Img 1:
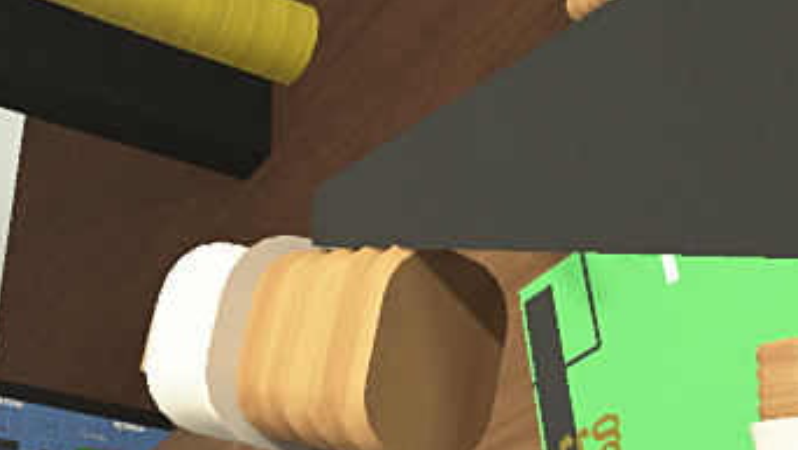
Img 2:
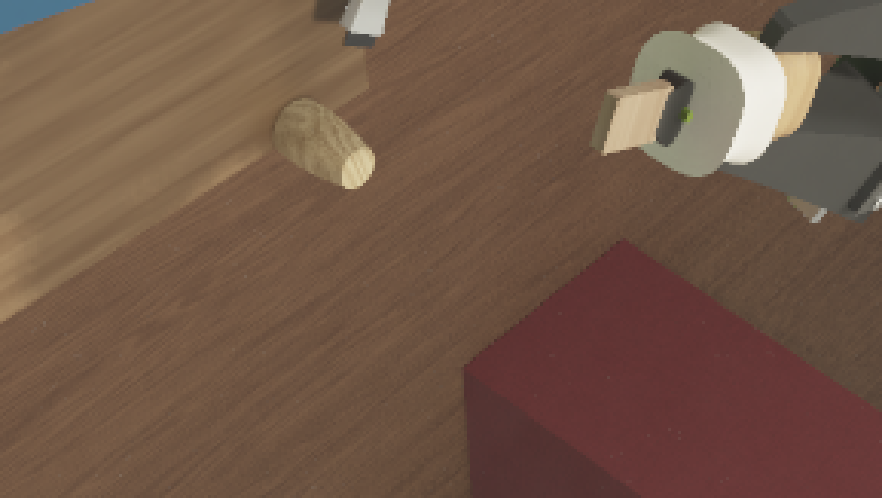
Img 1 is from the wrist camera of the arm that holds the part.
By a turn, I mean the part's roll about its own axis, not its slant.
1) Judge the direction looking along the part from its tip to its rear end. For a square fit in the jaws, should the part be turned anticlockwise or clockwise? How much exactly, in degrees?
clockwise, 16°
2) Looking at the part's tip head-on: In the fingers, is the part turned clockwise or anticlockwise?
anticlockwise
